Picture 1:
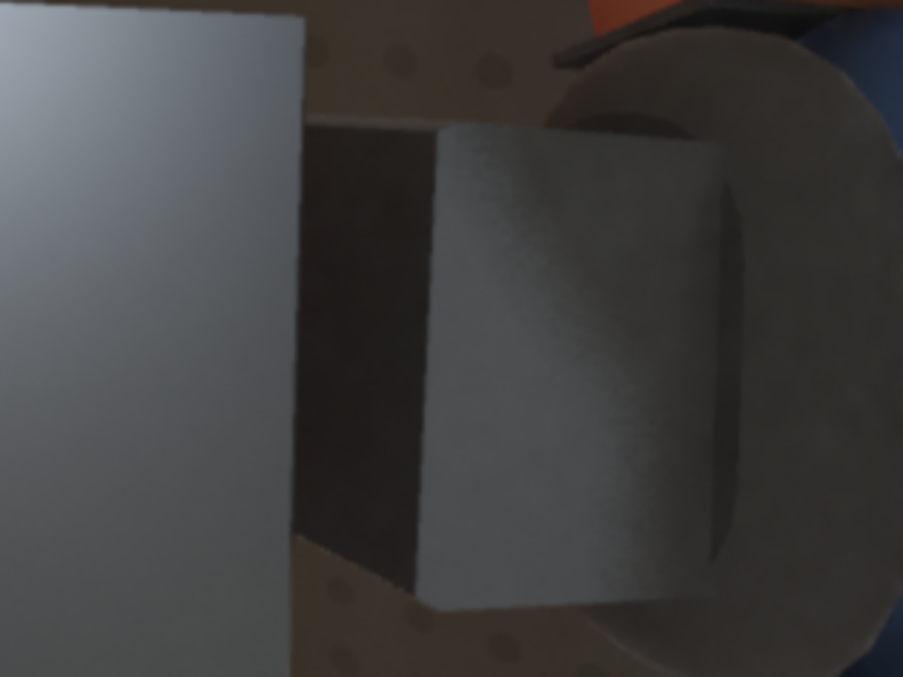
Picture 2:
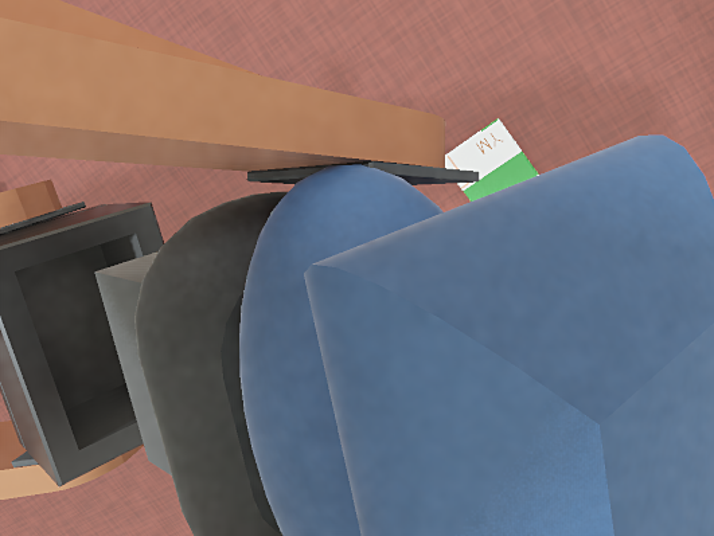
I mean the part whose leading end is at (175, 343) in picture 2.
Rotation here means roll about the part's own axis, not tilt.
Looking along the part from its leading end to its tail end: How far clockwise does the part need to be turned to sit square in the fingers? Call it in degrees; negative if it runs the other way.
-16
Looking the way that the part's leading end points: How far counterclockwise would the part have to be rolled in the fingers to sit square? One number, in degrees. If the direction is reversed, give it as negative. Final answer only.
-16
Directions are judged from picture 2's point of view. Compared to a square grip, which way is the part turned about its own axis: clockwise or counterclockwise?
counterclockwise
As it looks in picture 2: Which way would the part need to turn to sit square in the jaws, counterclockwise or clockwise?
clockwise
